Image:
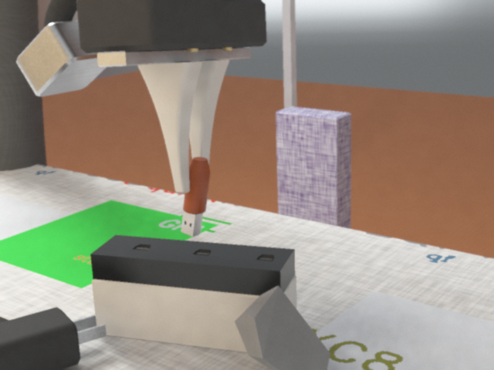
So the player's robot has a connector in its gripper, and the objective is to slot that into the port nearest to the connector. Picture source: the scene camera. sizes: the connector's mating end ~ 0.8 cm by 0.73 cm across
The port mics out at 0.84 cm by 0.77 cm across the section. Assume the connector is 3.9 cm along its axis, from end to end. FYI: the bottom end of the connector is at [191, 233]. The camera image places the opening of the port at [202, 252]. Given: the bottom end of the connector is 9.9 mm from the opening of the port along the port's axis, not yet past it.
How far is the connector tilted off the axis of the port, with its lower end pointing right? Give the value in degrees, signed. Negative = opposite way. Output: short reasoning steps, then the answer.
Lower end at [191, 233]
30 mm back along its center line: [198, 176]
If it were straight, that would be at [188, 176]
The difference has a component of 9.9 px right
At about 2.03 px/mm, that's 9.9 / 2.03 = 4.9 mm
Its top leans asin(4.9 / 30) = 9° that way, so its lower end points left
So: -9

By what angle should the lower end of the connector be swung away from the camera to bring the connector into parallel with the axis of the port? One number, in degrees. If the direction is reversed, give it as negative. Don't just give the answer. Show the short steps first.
Lower end at [191, 233]
30 mm back along its center line: [198, 176]
If it were straight, that would be at [188, 176]
The difference has a component of 0.0 px farther from the camera
At about 0.56 px/mm, that's 0.0 / 0.56 = 0.0 mm
Its top leans asin(0.0 / 30) = 0° that way
So: 0
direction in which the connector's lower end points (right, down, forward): [-0.13, 0.95, 0.27]
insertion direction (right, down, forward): [0.04, 0.96, 0.29]
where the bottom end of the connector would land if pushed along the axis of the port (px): [192, 251]
